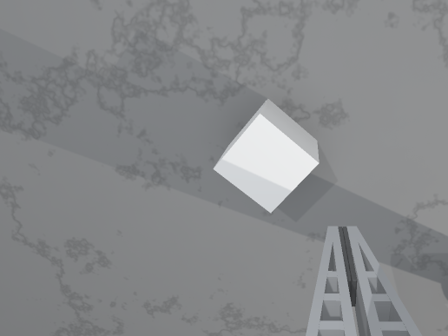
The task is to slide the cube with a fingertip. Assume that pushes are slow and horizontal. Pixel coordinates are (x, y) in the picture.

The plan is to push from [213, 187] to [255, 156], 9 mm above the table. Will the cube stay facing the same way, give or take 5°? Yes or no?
Yes
